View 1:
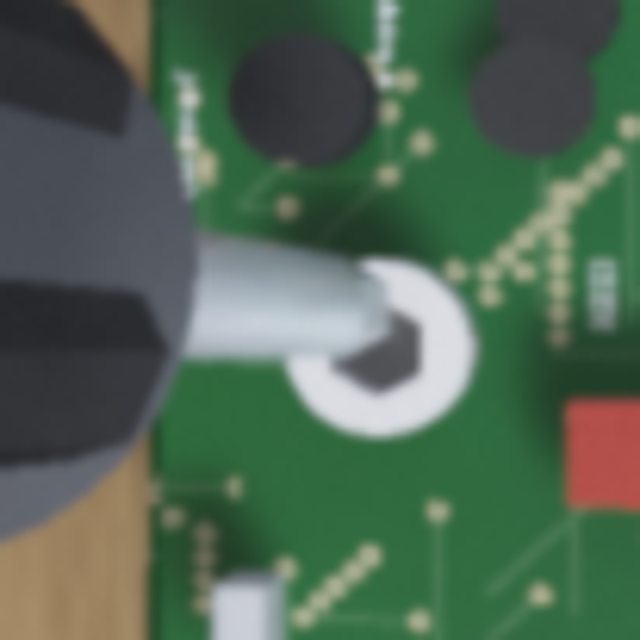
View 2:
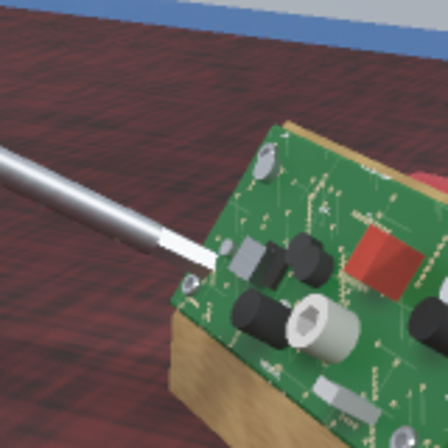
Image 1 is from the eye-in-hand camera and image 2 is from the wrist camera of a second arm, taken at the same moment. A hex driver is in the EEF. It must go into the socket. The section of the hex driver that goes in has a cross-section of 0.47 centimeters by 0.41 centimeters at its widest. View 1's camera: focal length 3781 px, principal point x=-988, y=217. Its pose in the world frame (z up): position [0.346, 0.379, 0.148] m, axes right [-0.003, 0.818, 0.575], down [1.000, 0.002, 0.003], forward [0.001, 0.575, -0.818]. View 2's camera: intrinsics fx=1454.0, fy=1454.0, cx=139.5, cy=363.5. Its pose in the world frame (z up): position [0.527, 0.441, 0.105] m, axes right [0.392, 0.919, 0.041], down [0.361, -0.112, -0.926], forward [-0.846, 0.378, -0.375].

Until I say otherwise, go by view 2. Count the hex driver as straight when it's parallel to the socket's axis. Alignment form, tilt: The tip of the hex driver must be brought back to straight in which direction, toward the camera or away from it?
The tip must be brought back 2.2° away from the camera.

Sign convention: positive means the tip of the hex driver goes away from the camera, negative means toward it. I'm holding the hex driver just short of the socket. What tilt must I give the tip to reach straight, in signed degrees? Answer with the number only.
2.2

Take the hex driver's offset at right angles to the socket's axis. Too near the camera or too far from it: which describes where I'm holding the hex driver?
Too far from it.

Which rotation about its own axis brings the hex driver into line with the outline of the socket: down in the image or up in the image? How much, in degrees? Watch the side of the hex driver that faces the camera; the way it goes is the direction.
Down, 0.2°

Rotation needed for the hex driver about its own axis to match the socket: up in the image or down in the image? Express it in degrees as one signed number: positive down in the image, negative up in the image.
+0.2

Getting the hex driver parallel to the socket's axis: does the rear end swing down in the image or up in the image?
Up

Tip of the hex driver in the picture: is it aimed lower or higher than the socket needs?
higher
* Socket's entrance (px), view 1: x=376, y=348
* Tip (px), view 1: x=342, y=307
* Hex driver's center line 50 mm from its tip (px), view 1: x=133, y=287
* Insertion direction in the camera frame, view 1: [0.42, 0.00, 0.91]
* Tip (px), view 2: x=208, y=265
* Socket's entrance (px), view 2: x=307, y=320
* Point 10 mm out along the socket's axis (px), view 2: x=257, y=293
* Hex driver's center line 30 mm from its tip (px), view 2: x=30, y=180
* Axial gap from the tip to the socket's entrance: 18.1 mm
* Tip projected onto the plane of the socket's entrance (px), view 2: x=299, y=315
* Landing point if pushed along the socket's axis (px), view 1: x=377, y=300

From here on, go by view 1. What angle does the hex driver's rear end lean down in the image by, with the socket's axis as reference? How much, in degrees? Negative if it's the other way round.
-2.0
